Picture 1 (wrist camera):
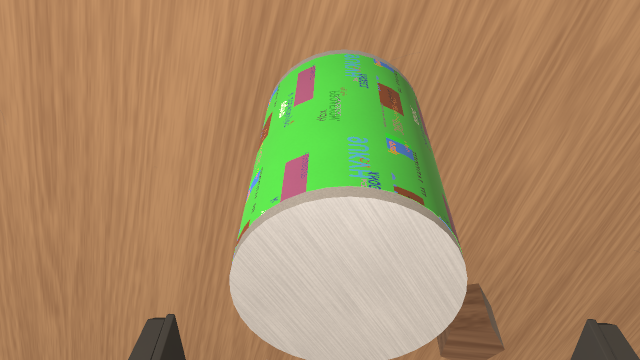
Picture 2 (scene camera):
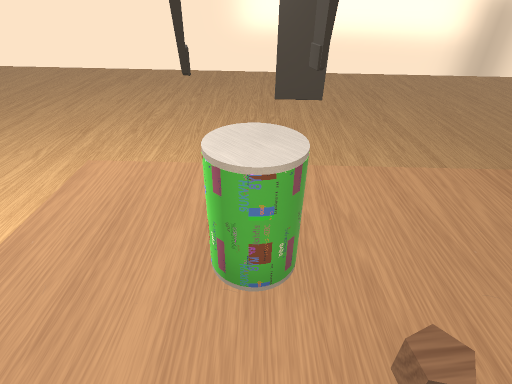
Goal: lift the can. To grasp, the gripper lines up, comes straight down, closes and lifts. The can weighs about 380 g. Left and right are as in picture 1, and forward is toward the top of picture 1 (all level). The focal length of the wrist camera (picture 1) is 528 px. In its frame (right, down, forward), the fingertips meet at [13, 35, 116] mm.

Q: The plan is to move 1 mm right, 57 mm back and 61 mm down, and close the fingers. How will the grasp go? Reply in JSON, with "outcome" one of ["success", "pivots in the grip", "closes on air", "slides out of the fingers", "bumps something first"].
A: {"outcome": "slides out of the fingers"}
